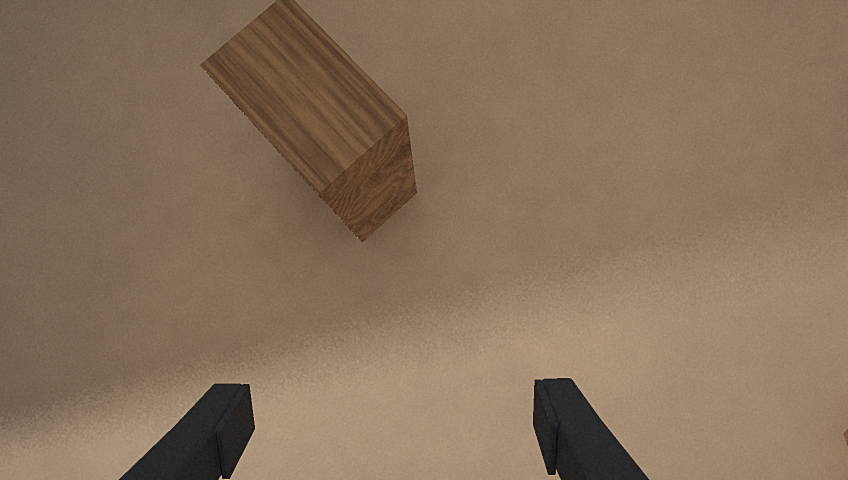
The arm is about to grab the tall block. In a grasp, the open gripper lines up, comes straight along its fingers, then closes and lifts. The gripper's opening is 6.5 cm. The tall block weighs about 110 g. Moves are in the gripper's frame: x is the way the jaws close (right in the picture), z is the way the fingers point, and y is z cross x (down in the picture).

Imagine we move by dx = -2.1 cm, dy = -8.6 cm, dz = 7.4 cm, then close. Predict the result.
A finger hits the tall block on the way in.
